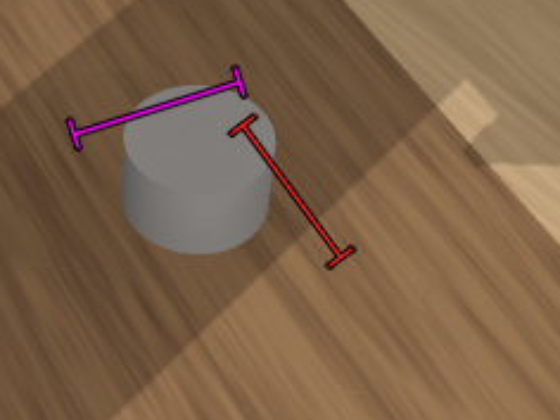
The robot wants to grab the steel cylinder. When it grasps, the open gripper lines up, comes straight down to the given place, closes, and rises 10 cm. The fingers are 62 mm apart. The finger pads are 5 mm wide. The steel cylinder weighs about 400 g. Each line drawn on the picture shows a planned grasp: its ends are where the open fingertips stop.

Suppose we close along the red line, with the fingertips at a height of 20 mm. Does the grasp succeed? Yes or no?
No
